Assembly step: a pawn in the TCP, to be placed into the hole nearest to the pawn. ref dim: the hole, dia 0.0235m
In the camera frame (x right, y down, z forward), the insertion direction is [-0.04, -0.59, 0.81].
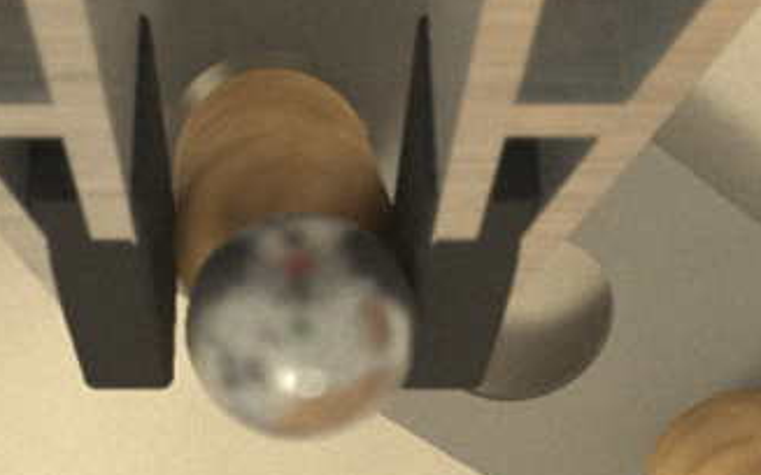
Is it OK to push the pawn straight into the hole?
Not yet. Swing the pawn's tail end 3° to the far side, pivoting on its leading end. Then guide it straight in.
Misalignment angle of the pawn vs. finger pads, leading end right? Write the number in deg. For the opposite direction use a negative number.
-4
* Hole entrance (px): (267, 154)
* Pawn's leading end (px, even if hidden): (272, 167)
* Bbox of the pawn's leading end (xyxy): [179, 72, 364, 254]
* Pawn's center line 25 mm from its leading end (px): (287, 254)
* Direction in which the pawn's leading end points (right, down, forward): [-0.07, -0.54, 0.84]
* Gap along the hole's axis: 4 mm
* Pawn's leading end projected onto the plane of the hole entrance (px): (271, 155)
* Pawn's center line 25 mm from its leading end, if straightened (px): (279, 268)
